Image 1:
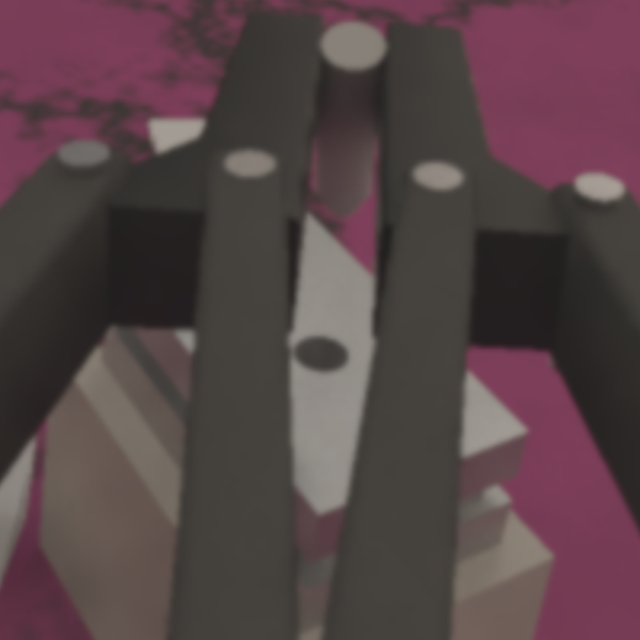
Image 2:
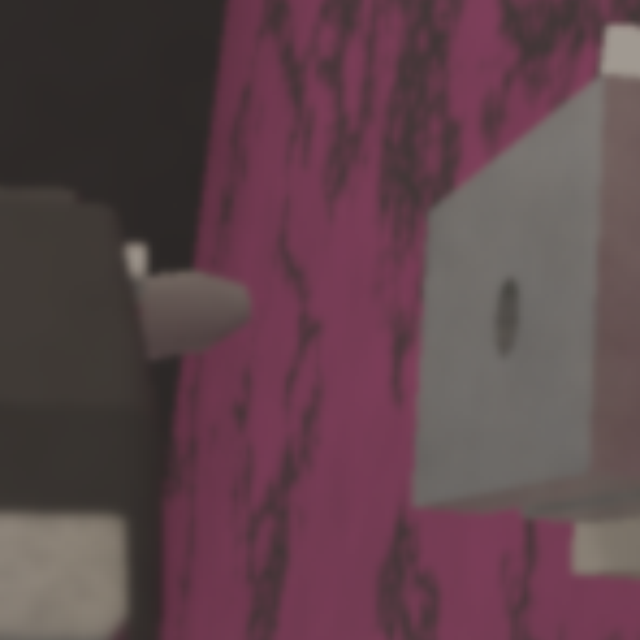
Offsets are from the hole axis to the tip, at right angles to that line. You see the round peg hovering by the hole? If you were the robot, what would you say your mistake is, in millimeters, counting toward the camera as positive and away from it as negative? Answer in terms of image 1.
+1.9 mm
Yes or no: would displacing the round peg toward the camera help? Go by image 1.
No
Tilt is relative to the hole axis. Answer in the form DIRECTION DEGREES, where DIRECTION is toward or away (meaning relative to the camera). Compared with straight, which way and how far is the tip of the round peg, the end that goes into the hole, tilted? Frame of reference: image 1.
away 21.3
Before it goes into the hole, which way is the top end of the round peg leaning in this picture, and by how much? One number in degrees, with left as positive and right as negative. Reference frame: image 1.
3.0°
